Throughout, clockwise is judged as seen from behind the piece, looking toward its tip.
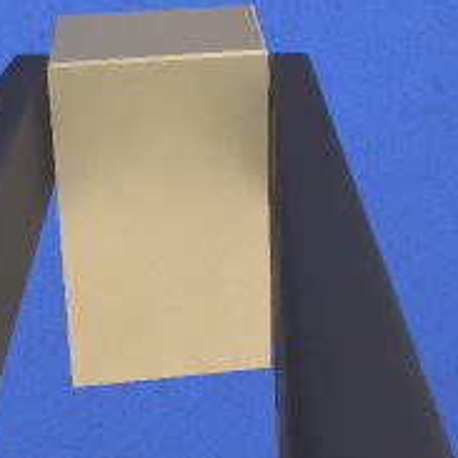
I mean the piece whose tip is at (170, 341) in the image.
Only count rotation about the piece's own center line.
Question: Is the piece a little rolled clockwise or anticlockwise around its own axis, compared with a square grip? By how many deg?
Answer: anticlockwise, 6 degrees
